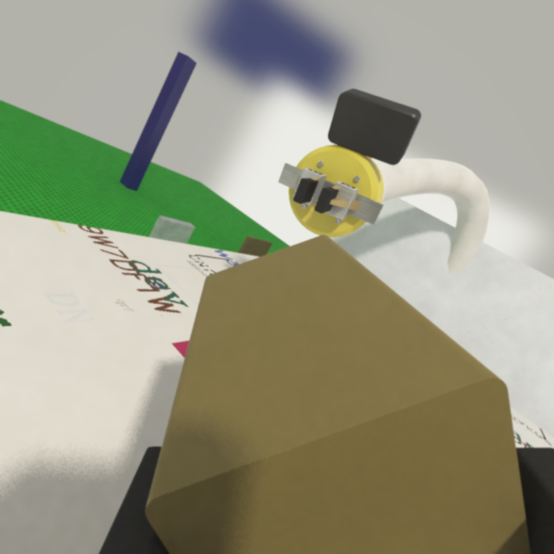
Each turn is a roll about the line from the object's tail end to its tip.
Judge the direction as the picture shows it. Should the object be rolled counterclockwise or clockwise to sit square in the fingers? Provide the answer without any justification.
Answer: clockwise
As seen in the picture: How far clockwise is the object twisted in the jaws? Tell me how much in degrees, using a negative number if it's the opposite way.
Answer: -18
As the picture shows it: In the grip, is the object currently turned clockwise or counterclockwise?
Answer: counterclockwise
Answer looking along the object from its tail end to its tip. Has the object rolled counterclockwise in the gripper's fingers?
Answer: yes
